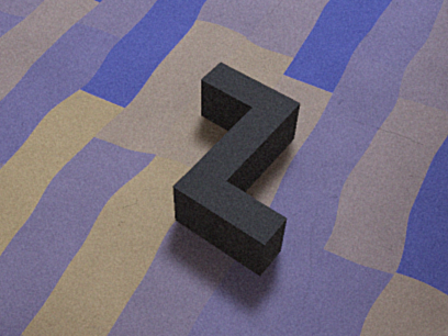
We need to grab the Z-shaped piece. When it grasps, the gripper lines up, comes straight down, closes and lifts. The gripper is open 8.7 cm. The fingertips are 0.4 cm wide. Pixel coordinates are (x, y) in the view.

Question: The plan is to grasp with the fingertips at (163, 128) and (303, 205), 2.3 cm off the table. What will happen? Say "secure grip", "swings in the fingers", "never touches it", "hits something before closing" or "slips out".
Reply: secure grip
